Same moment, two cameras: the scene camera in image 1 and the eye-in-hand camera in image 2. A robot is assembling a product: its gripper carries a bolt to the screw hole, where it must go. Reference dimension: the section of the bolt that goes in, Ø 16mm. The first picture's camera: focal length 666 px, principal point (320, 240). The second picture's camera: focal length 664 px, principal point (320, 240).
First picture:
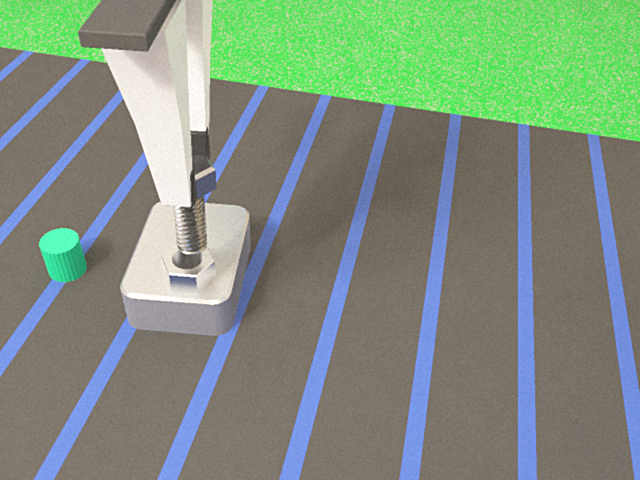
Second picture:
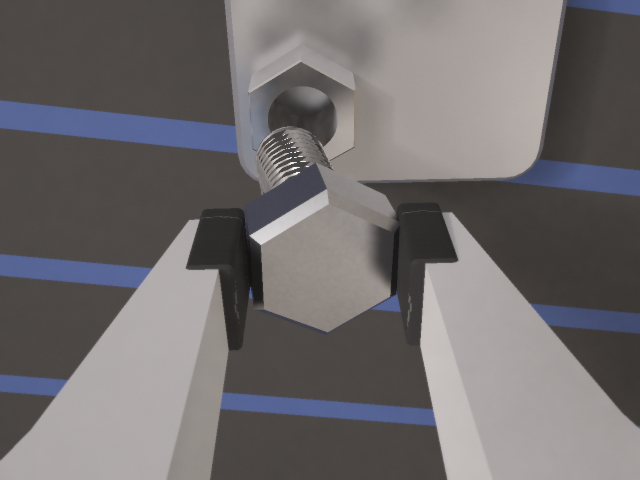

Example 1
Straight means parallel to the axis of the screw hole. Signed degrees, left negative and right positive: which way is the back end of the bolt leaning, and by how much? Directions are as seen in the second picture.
+9°

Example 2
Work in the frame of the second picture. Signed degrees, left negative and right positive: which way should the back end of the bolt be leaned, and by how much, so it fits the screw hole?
-9°

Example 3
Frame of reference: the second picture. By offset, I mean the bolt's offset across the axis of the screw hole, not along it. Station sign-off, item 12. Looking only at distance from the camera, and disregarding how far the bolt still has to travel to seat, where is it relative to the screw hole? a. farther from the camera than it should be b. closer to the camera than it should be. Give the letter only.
a

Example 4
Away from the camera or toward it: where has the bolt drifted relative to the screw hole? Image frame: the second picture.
Away from it

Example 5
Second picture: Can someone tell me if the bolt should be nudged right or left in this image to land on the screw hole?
It should be nudged right.
